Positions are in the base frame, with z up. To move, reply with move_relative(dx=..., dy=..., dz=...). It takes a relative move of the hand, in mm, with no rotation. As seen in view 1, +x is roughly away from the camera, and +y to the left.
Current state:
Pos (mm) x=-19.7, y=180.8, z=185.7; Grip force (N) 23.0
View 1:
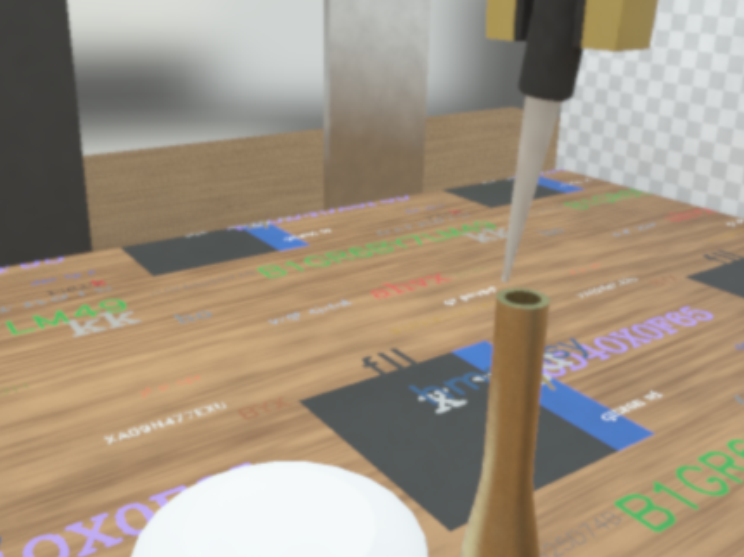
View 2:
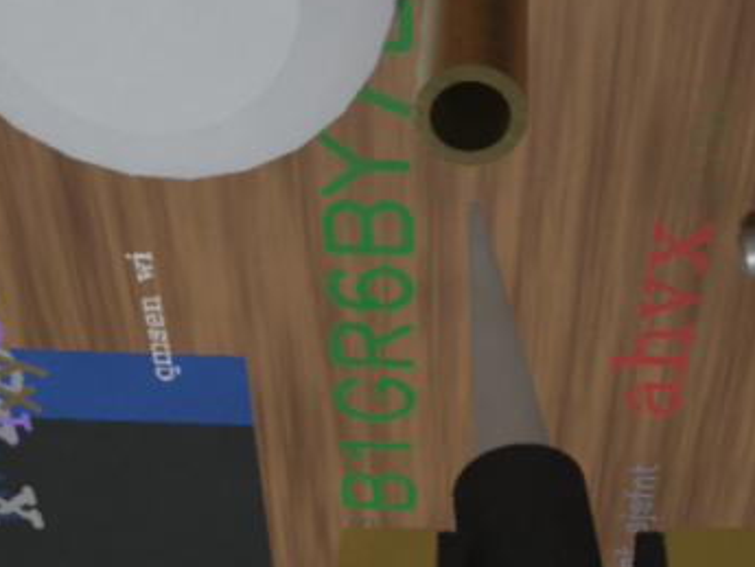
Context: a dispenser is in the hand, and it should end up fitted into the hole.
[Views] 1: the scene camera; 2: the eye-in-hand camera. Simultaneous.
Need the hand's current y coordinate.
180.8
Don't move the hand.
move_relative(dx=0.0, dy=0.0, dz=0.0)
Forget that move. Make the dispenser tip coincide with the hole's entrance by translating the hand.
move_relative(dx=5.6, dy=-5.1, dz=-6.4)
